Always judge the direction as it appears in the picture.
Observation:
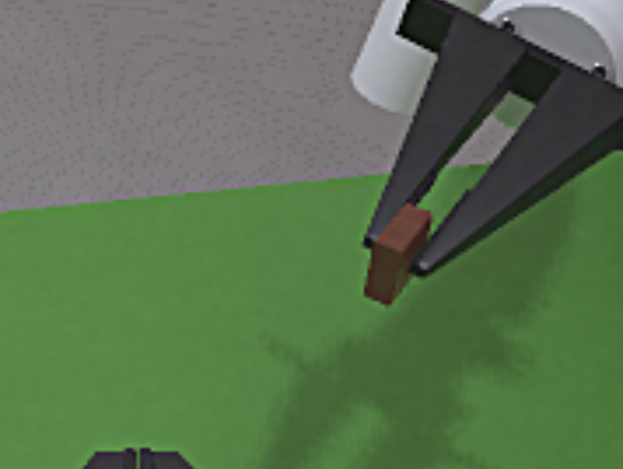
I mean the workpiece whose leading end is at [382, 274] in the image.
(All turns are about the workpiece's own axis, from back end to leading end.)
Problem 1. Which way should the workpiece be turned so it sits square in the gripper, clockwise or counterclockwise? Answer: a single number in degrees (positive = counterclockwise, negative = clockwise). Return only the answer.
-9
